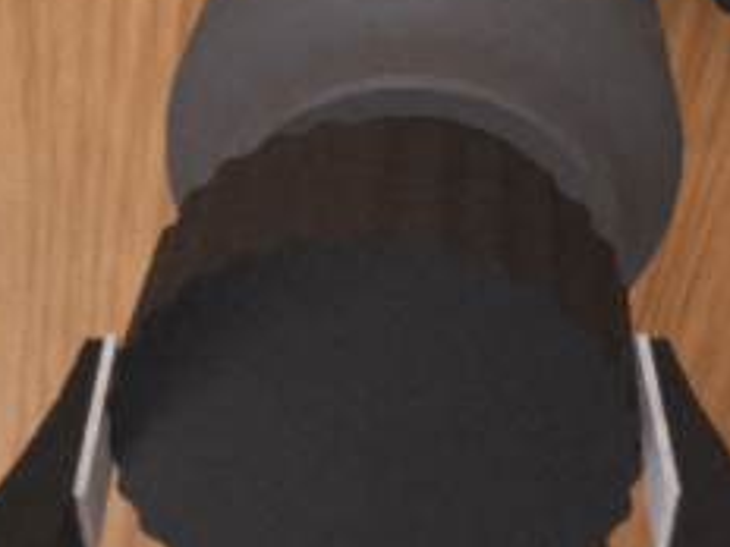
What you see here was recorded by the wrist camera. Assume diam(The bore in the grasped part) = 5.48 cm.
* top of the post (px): [411, 268]
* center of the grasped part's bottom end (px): [386, 328]
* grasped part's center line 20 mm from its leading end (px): [372, 437]
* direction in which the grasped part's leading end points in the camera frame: [0.08, -0.59, 0.81]
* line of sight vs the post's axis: 33 degrees
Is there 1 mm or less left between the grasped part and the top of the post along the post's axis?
no
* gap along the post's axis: 13.9 mm
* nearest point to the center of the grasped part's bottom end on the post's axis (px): [406, 331]
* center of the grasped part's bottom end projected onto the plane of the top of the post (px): [392, 266]
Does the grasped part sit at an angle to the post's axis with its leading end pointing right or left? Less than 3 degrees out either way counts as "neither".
neither
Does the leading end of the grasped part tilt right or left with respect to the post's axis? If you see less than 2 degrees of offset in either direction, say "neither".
neither
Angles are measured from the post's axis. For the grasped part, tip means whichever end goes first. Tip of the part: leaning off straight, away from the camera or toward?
Toward
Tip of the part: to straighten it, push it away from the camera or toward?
Away
